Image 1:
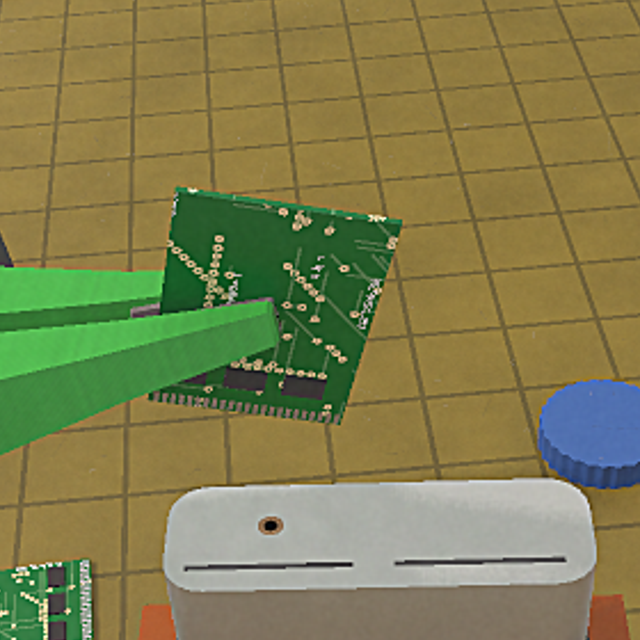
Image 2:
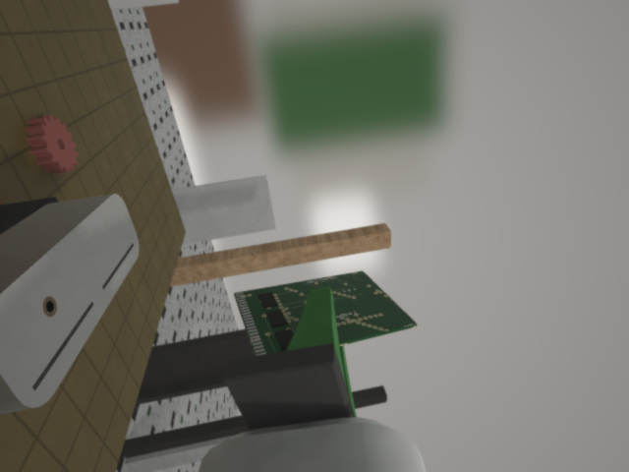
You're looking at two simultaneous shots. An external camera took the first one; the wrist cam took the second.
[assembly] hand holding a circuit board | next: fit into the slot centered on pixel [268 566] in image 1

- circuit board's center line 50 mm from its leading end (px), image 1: (276, 268)
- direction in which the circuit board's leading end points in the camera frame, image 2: [-0.93, 0.12, -0.36]
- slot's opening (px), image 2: (67, 339)
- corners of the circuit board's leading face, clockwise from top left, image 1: (149, 396), (338, 420), (338, 425), (149, 401)
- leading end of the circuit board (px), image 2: (244, 324)
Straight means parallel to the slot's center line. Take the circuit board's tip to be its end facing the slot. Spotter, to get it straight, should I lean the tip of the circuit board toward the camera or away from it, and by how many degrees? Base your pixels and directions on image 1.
Toward the camera, 11°
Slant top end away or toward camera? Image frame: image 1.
away
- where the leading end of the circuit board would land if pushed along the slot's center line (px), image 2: (76, 356)
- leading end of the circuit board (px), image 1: (244, 410)
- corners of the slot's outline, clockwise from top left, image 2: (92, 301), (93, 304), (35, 391), (32, 386)
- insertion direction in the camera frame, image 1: [0.05, 0.71, 0.70]
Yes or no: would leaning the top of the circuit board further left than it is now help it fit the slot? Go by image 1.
yes
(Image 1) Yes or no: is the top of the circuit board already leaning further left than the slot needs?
no
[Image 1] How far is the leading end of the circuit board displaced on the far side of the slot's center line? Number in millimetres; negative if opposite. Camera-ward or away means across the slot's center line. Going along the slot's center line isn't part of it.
-8.4
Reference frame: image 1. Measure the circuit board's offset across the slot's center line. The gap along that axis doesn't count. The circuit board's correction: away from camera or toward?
Away from the camera.
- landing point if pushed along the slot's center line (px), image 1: (265, 589)
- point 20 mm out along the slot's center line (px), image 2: (121, 329)
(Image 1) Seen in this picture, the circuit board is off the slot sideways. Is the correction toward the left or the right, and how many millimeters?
Toward the right, 1.6 mm
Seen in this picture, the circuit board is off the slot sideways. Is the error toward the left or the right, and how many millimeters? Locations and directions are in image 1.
Toward the left, 1.6 mm
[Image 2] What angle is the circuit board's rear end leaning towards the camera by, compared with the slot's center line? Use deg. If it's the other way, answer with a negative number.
-16
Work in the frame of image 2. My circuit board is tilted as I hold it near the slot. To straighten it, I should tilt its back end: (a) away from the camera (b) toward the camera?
b
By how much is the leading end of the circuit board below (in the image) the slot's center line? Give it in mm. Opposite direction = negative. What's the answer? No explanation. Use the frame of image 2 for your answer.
7.1
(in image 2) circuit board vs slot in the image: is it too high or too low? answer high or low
low
